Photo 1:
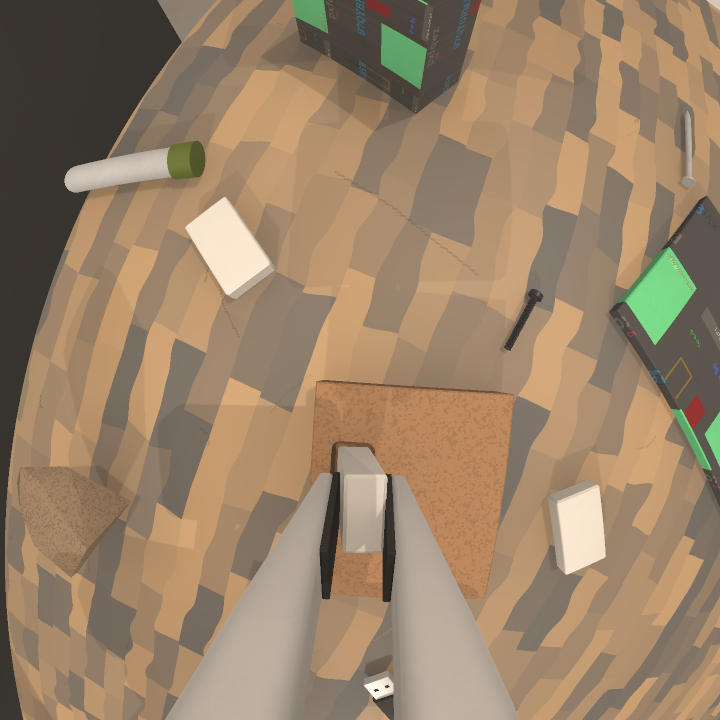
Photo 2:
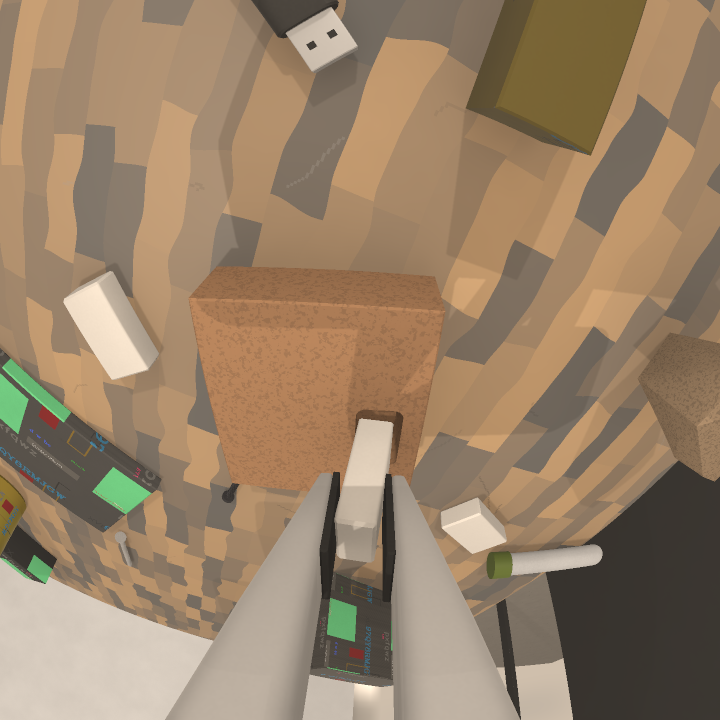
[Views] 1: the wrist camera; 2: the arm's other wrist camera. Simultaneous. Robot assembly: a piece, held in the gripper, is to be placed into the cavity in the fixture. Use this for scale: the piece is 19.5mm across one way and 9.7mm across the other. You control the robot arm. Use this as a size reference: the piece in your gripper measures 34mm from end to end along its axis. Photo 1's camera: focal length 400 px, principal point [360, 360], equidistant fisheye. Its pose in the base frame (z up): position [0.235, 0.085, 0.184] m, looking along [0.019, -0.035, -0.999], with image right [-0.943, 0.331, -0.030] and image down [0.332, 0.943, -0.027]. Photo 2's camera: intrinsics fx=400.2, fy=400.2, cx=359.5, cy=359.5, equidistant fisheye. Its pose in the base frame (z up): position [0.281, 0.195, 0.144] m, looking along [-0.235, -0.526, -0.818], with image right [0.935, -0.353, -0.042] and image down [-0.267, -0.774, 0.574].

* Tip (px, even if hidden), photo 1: [352, 477]
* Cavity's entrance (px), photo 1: [351, 478]
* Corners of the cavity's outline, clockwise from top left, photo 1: [332, 440], [375, 443], [369, 514], [327, 510]
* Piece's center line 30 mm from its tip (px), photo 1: [362, 509]
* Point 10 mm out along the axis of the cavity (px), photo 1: [349, 487]
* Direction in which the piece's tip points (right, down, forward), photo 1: [-0.10, 0.03, 1.00]
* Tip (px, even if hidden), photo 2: [375, 442]
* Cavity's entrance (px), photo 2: [377, 439]
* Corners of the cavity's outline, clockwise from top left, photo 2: [356, 408], [404, 411], [395, 465], [353, 463]
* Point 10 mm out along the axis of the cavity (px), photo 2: [376, 465]
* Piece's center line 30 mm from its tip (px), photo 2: [357, 529]
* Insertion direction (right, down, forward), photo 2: [0.04, -0.57, 0.82]
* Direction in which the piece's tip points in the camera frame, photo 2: [0.17, -0.57, 0.81]
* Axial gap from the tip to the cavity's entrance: 0.7 mm
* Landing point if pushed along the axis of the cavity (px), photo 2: [375, 440]
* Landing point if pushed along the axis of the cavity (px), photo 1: [353, 476]
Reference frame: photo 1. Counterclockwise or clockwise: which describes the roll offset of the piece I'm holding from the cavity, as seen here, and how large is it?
Counterclockwise, 2°.
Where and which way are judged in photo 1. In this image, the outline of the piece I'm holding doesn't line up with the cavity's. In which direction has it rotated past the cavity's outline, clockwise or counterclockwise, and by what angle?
Counterclockwise, 2°.
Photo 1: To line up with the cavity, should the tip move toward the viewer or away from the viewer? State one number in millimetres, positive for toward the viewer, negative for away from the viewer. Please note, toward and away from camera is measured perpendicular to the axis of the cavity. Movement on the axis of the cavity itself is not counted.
-0.6
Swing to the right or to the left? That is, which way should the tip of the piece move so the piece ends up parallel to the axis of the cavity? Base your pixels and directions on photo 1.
Right
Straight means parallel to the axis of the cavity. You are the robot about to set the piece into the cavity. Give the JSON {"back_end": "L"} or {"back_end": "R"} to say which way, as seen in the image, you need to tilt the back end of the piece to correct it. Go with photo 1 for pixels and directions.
{"back_end": "L"}
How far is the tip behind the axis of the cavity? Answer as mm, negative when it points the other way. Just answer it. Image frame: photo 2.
0.5
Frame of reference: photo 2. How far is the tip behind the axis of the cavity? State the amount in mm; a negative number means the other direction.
0.5
